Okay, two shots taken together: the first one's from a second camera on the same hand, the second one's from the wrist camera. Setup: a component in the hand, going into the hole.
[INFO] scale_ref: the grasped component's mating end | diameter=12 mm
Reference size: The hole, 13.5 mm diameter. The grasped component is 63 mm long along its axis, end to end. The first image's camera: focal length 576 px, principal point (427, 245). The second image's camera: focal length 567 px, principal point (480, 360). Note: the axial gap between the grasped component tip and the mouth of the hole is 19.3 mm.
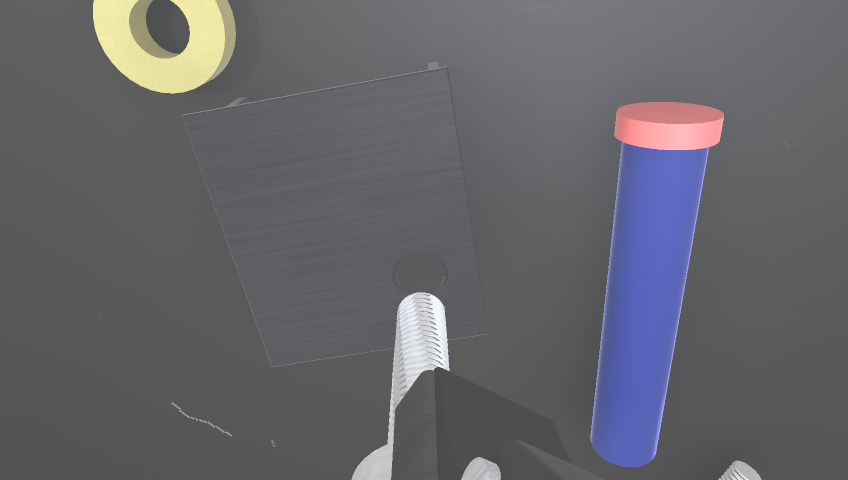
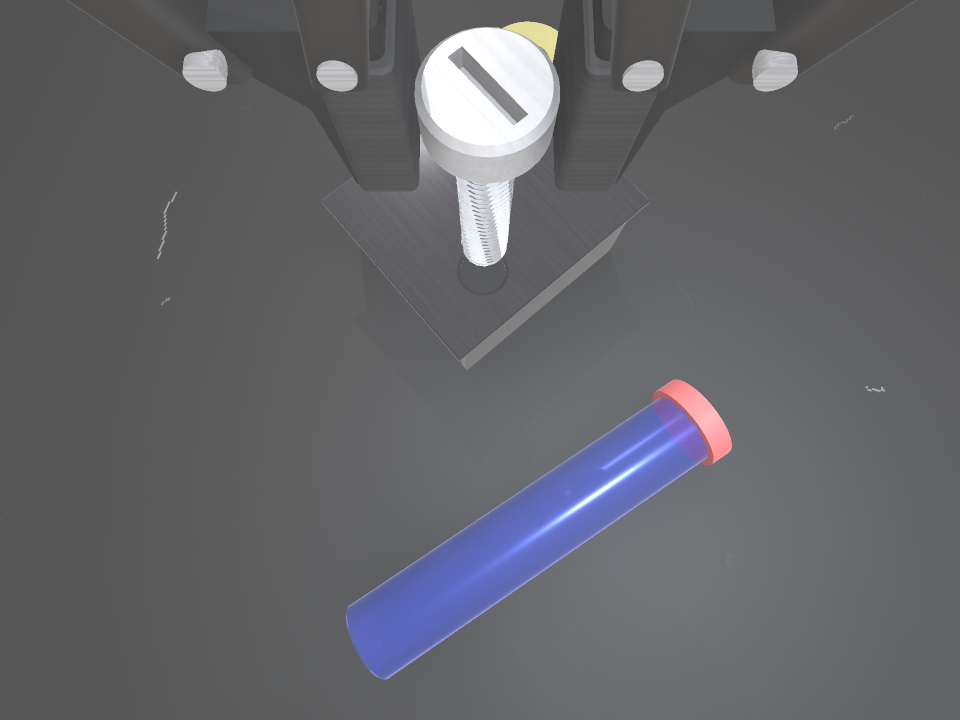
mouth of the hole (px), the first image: (420, 275)
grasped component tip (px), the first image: (421, 311)
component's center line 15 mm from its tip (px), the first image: (421, 347)
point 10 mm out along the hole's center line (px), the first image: (420, 293)
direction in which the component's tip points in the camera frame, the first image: [-0.01, -0.43, 0.90]
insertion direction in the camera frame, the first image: [-0.01, -0.43, 0.90]
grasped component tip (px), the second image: (484, 245)
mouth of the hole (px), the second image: (482, 270)
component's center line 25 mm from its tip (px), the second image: (485, 201)
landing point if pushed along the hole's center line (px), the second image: (483, 270)
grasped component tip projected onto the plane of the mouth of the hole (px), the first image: (421, 274)
